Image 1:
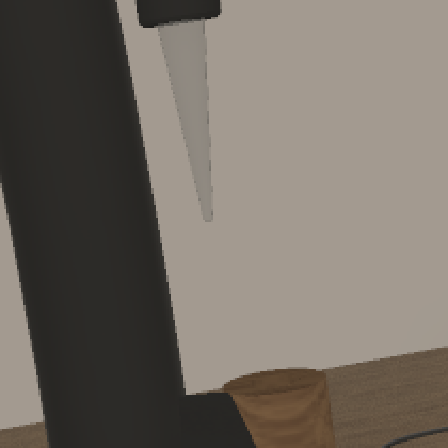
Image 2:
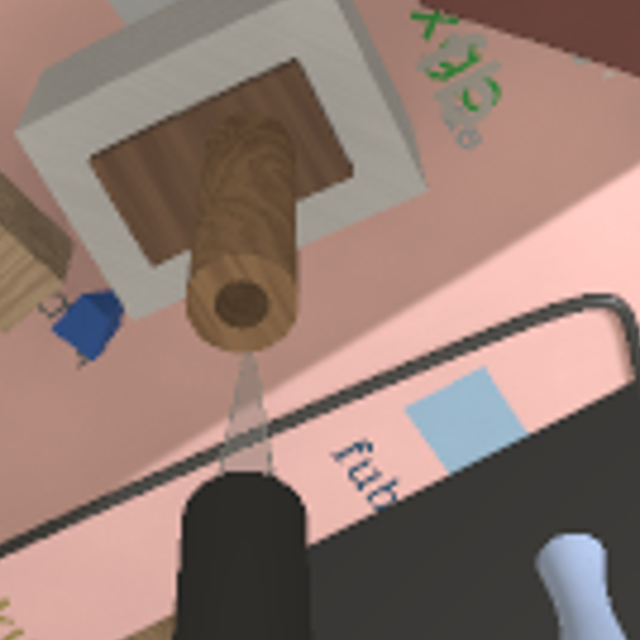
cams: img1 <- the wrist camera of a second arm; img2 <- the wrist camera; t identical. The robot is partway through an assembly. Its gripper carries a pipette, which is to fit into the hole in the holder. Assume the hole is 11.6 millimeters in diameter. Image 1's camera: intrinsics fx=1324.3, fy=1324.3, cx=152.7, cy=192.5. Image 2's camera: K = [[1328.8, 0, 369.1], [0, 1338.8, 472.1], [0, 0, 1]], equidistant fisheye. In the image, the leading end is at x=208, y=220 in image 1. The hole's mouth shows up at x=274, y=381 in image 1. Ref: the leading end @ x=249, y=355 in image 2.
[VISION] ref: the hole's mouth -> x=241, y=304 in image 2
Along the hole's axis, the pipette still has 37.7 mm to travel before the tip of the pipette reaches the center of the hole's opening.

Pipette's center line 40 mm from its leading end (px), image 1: x=184, y=46
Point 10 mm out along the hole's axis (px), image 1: x=268, y=338
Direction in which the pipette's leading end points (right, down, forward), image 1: [0.14, 0.99, 0.08]
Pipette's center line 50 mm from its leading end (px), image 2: x=244, y=535
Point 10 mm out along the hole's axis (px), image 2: x=240, y=329
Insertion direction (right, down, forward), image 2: [-0.06, -0.60, 0.80]
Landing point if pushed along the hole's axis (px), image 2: x=252, y=256
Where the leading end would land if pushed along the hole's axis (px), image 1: x=231, y=380

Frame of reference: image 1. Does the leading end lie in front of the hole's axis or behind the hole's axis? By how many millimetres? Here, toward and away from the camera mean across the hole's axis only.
Behind, 6.0 mm

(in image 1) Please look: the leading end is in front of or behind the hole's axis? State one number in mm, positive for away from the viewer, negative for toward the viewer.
6.0
